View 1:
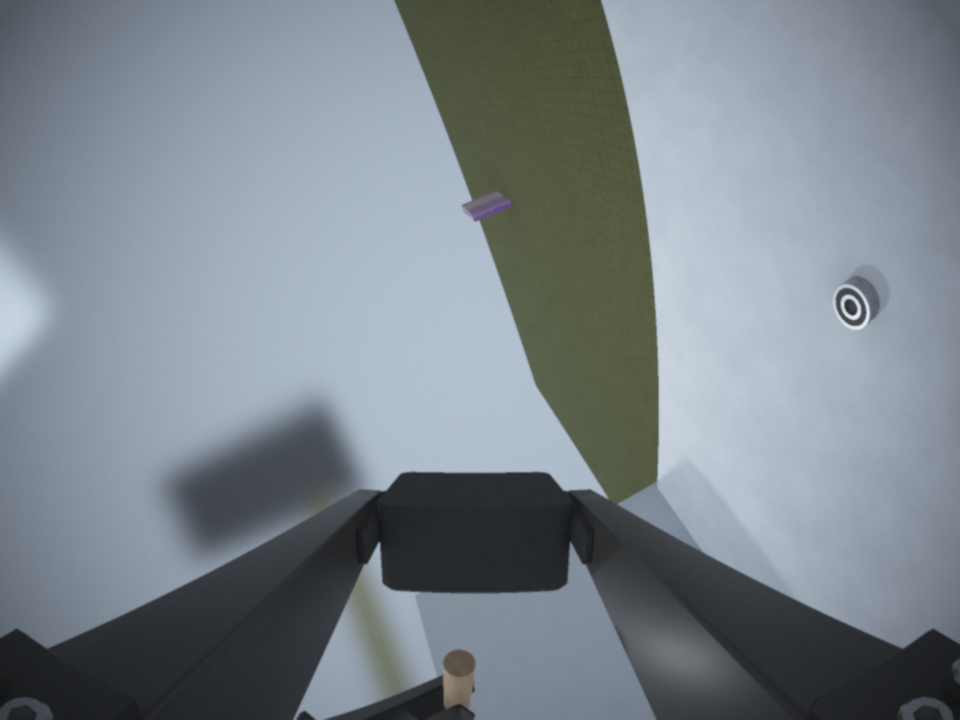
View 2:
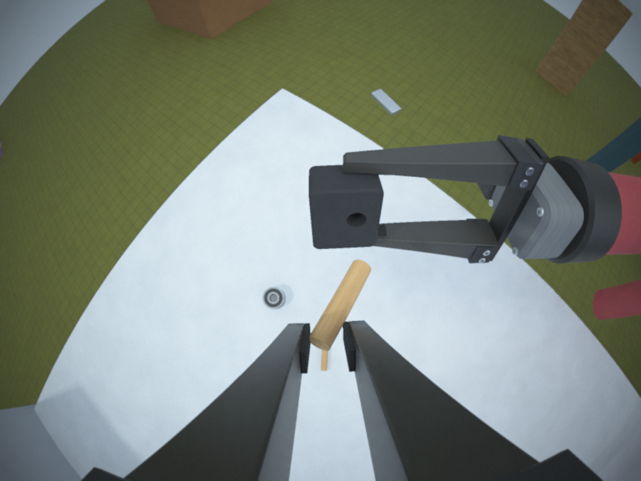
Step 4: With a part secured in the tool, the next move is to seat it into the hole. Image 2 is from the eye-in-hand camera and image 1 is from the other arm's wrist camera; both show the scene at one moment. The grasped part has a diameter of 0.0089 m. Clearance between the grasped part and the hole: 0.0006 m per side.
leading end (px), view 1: x=459, y=663
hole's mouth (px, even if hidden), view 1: x=466, y=572
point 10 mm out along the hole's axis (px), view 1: x=466, y=606
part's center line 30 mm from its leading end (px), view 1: x=457, y=695
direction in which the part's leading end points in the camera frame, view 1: [0.05, -0.90, -0.44]
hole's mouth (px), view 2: x=356, y=220
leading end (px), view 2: x=361, y=267
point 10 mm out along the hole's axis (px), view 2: x=358, y=234
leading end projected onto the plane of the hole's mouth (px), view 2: x=354, y=217
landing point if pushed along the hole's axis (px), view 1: x=458, y=570
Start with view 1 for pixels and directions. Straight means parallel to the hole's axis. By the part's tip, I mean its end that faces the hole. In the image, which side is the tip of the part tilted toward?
Right
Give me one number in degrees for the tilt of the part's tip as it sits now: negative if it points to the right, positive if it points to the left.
-1.9°
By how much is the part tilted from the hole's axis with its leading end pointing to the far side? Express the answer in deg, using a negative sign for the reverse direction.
-29.2
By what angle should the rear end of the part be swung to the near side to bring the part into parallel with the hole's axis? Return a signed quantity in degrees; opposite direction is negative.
29.2
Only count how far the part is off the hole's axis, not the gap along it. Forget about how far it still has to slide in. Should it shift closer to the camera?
Yes
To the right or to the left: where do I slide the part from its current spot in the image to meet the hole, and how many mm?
To the right, 2 mm
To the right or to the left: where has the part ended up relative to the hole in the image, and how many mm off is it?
To the left, 2 mm
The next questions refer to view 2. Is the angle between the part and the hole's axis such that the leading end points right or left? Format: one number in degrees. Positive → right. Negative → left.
28.2
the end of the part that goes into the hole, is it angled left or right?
right
